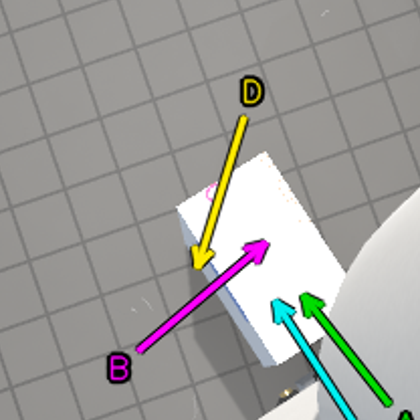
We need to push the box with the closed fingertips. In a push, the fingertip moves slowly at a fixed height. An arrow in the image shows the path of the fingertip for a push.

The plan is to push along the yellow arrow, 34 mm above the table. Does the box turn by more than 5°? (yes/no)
yes
